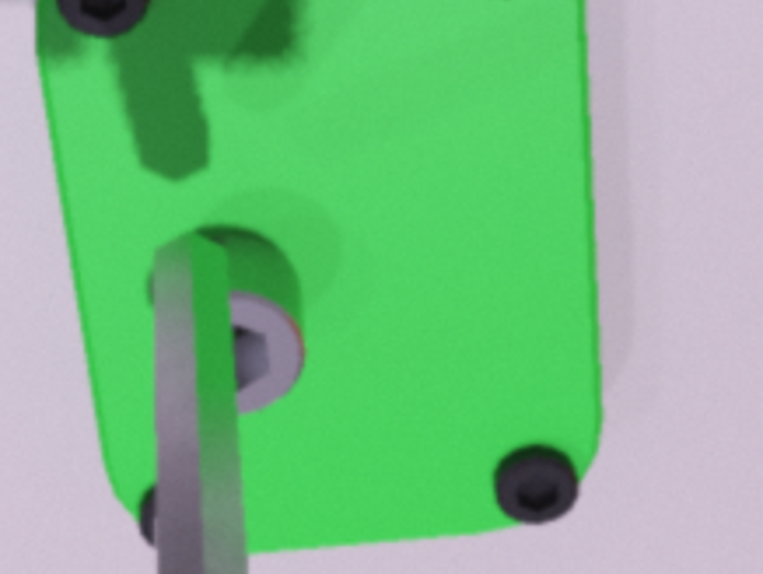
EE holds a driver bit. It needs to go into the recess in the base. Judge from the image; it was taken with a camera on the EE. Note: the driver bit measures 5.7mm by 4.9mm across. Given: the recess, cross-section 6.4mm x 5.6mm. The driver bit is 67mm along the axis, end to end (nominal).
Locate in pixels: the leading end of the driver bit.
(189, 266)
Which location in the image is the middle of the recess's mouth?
(229, 357)
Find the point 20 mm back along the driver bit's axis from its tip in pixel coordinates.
(195, 405)
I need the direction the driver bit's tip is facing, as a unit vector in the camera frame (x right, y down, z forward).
[0.00, -0.43, 0.90]
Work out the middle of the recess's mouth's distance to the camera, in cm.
19.6 cm
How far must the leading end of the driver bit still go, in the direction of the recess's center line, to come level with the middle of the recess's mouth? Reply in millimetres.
5 mm
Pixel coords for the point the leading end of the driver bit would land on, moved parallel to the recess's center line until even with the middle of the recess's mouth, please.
(189, 228)
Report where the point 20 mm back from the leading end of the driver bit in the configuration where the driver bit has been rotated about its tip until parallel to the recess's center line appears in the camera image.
(189, 439)
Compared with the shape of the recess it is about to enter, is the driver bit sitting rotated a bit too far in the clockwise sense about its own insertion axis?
Yes
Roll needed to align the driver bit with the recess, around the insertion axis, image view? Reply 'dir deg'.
ccw 7.1
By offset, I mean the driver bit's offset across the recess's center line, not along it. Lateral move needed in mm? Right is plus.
3 mm
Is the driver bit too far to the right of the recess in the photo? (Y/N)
N
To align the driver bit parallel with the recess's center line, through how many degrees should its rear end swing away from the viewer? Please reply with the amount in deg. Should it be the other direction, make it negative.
7.0
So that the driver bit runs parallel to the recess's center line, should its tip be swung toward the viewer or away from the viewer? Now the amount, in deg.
7.0 deg toward
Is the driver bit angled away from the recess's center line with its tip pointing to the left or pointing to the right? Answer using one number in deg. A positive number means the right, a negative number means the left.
-1.1
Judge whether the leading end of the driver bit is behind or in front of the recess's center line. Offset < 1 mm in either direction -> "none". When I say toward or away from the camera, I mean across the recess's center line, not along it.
in front
